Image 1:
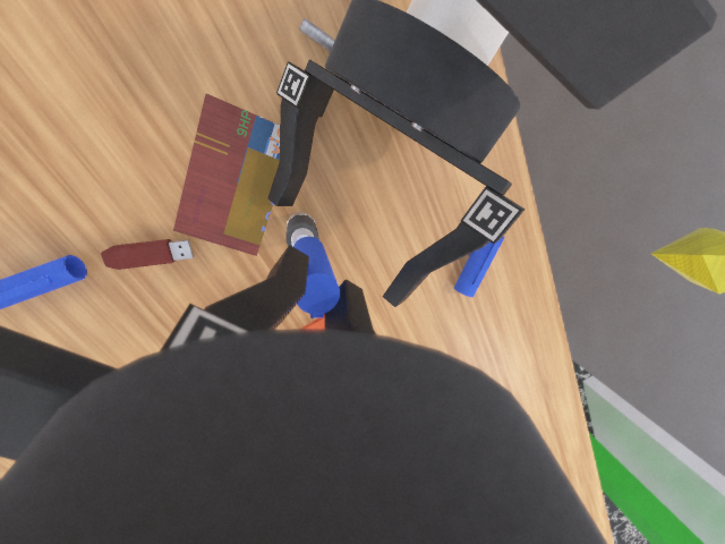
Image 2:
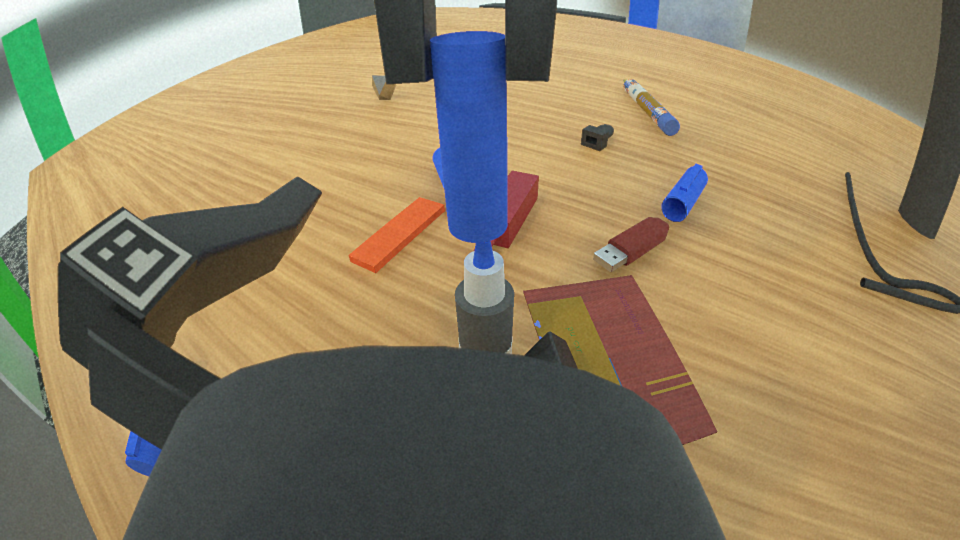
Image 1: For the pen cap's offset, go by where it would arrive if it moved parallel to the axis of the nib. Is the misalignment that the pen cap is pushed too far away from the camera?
No

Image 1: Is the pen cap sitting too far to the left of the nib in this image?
No

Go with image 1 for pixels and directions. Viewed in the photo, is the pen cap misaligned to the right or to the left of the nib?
Right
